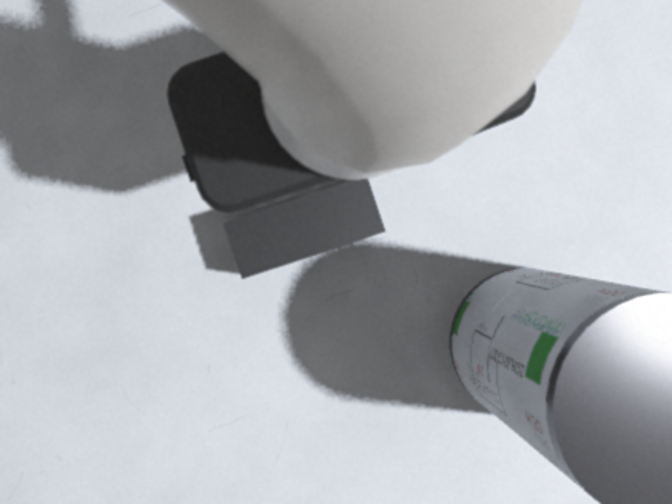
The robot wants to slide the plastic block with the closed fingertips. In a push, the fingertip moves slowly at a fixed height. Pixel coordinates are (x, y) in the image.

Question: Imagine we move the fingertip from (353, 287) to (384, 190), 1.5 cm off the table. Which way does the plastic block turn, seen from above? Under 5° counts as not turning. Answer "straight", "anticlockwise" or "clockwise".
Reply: anticlockwise
